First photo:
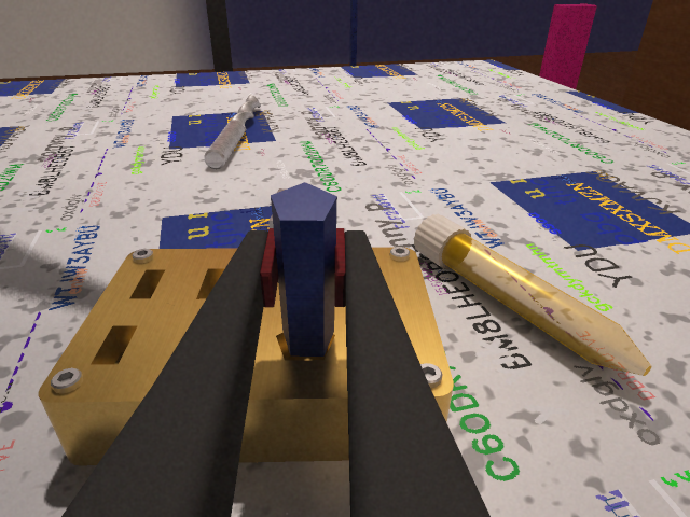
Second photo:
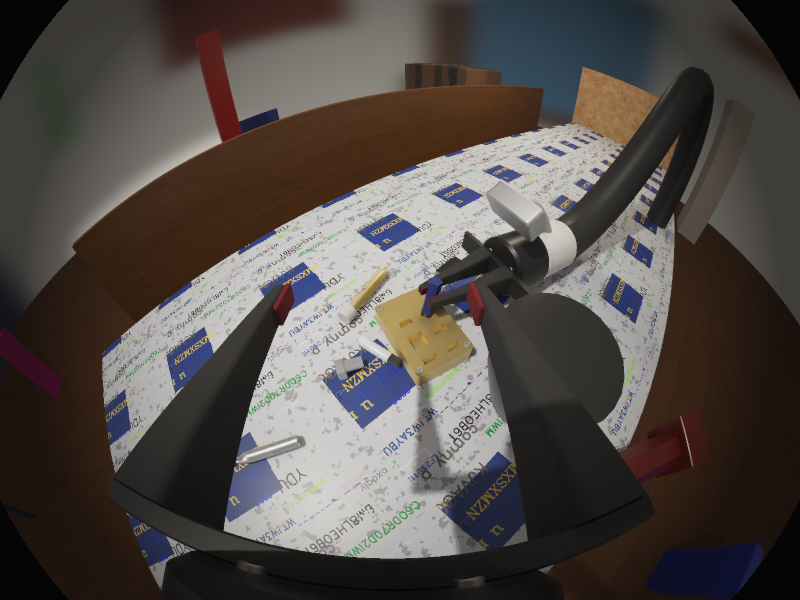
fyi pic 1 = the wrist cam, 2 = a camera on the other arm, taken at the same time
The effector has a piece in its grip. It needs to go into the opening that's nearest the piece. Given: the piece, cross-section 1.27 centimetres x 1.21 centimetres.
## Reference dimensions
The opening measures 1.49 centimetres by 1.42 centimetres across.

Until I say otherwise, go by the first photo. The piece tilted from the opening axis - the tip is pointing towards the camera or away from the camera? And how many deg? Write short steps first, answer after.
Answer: Tip at (308,338)
30 mm back along its center line: (304,246)
If it were straight, that would be at (303,230)
The difference has a component of 13.5 px towards the camera
At about 2.39 px/mm, that's 13.5 / 2.39 = 5.6 mm
Its top leans asin(5.6 / 30) = 11° that way, so its tip points away from the camera
So: Away, 11°
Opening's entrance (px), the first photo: (305,341)
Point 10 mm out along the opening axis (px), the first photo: (303,309)
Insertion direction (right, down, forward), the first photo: [-0.01, 0.85, 0.53]
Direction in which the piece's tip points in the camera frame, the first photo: [-0.03, 0.73, 0.68]
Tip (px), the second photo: (427,311)
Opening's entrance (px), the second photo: (427,312)
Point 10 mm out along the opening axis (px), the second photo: (427,306)
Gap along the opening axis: 1.2 mm
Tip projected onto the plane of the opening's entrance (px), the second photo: (427,311)
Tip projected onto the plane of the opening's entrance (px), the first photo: (308,341)
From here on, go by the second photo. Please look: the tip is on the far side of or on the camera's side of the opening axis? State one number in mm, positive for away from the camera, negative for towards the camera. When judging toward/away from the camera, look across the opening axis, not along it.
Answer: 0.6
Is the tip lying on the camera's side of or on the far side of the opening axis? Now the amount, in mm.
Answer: Far side, 0.6 mm
